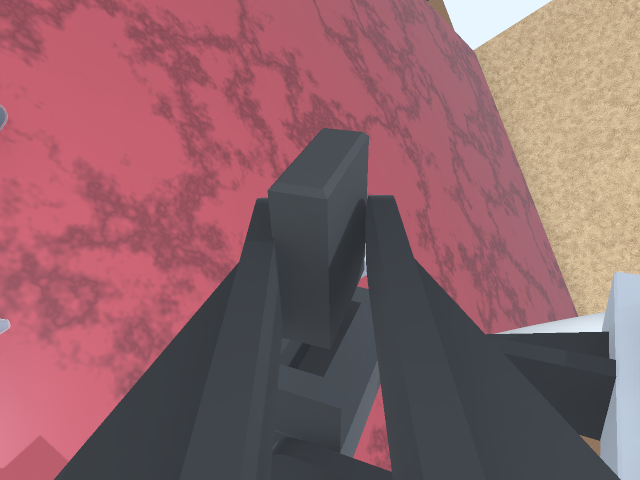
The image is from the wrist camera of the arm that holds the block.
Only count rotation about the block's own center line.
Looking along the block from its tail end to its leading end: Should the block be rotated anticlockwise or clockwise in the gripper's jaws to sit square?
Anticlockwise

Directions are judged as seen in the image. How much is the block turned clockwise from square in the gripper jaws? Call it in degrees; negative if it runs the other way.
19
